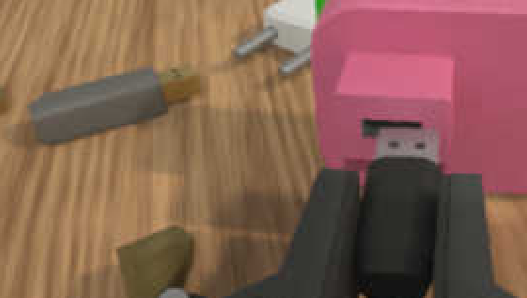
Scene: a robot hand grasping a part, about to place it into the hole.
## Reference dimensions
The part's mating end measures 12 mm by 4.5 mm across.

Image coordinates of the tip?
(409, 136)
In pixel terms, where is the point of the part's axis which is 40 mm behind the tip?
(392, 284)
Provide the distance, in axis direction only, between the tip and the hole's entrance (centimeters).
0.2 cm
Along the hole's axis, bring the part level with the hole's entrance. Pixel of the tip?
(410, 132)
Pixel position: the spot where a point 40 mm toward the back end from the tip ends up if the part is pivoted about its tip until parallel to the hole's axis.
(390, 281)
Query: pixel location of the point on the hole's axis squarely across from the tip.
(391, 134)
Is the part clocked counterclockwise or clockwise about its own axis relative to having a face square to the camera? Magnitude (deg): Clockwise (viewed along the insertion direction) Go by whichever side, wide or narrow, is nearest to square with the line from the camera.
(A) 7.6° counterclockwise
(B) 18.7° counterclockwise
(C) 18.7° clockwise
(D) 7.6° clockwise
A
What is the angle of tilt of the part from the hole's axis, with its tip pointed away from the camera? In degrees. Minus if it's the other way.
-1.0
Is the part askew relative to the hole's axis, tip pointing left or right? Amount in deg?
Left, 0.7°
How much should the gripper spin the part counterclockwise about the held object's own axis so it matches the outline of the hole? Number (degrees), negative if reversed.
-1.0
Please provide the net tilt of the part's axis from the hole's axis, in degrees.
1.2°
